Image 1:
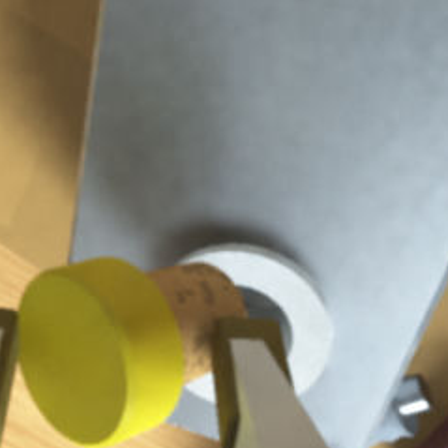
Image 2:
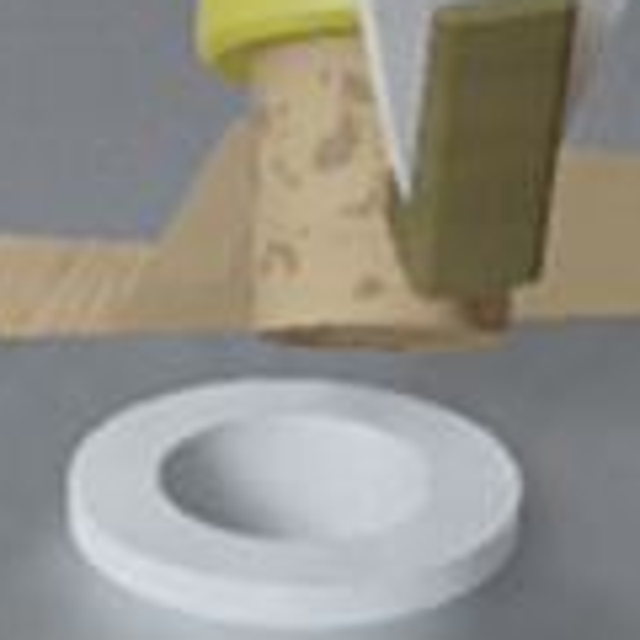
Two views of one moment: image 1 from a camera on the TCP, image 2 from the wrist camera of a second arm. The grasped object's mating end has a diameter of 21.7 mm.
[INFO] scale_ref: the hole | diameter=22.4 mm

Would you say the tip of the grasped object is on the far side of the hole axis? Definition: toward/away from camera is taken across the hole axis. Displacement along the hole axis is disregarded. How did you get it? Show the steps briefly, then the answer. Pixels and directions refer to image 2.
Image 2: leading end at (381, 337), hole at (294, 475)
Image 1: leading end at (203, 315), hole at (235, 334)
Let g be the gap along the axis, d the offset away from image 2's camera, and s the offset to the right in image 2
s ≈ 6.5 mm
In image 2 it looks 11.1 mm out along the axis: 0.89 g + 0.45 d - 0.01 s = 11.1
In image 1 it looks -6.7 mm across the axis (right is positive): -1.0 d + 0.09 s = -6.7
Solving: g = 8.9 mm, d = 7.3 mm
Answer: yes
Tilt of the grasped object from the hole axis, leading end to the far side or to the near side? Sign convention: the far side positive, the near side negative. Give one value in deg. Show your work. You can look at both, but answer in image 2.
If it were straight, the grasped object would be seen about 67° from end-on
It's seen about 96° from end-on
Its rear end leans 96 - 67 = 29° to the far side, so its leading end points to the near side
Answer: -29
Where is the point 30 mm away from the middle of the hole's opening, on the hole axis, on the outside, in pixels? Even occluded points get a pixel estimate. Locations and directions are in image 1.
(199, 423)
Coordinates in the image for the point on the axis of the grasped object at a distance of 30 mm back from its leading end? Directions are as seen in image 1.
(81, 356)
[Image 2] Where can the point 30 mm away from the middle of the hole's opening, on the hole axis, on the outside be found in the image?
(306, 103)
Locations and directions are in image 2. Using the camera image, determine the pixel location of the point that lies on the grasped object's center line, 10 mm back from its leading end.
(385, 209)
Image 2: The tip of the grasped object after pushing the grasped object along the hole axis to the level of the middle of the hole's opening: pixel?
(376, 438)
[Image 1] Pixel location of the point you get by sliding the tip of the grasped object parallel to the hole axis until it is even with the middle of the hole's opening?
(214, 293)
